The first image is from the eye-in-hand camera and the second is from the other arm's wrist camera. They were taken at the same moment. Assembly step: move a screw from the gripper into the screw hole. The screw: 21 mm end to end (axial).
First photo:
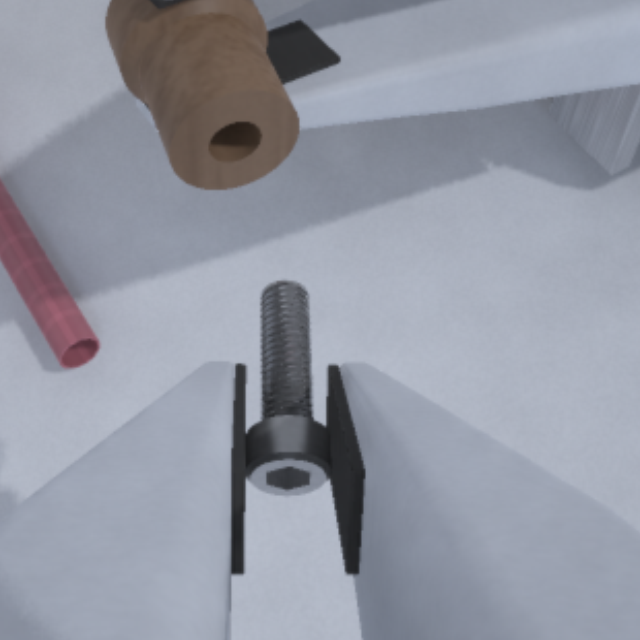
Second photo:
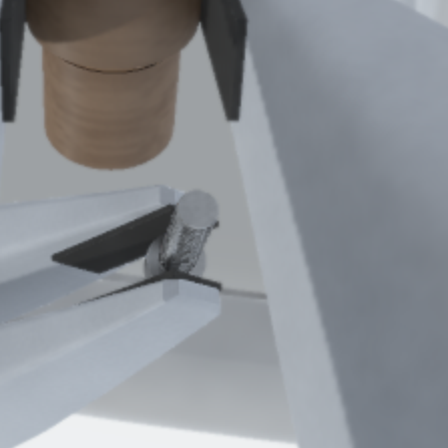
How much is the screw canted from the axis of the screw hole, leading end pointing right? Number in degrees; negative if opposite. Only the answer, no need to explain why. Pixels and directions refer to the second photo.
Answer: 5.0

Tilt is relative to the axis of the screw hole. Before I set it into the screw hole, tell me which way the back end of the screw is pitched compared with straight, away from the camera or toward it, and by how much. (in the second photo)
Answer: Away from the camera by 17.7°

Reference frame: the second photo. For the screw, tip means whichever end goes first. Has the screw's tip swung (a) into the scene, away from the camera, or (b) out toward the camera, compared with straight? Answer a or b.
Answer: b

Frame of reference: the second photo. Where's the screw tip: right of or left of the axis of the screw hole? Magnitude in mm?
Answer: 10.4 mm right
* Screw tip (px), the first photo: (284, 294)
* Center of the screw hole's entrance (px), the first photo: (235, 142)
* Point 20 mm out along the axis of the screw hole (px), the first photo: (303, 295)
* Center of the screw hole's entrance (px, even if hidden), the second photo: (109, 123)
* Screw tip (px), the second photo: (198, 208)
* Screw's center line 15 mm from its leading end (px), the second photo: (178, 254)
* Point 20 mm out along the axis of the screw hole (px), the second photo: (105, 243)
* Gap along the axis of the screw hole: 12.3 mm
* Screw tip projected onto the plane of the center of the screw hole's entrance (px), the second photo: (208, 131)
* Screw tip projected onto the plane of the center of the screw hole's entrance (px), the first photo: (247, 207)
